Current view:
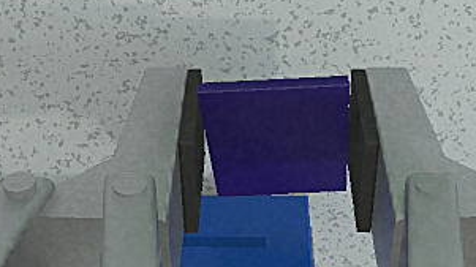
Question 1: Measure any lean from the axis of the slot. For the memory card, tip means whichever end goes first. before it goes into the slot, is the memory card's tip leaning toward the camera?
no
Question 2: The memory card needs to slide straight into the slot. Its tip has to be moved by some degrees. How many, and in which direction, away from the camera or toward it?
19.8 degrees, toward the camera.
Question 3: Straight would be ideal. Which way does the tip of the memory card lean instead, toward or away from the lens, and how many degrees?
Away from the lens, 19.8°
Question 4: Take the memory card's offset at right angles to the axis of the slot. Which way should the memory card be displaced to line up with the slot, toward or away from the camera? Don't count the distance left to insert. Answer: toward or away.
toward
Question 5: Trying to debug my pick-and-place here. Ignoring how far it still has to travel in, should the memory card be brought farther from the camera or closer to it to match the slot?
Closer
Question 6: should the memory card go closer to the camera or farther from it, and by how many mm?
closer to the camera, 5.6 mm
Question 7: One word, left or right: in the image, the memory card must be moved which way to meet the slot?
left
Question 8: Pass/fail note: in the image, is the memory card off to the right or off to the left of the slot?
Off to the right
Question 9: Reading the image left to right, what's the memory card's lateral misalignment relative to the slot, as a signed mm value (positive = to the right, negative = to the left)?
+15.6 mm
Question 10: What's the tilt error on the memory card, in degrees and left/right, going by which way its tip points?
4.3° right
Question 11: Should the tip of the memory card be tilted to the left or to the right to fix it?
The tip should be tilted to the left.
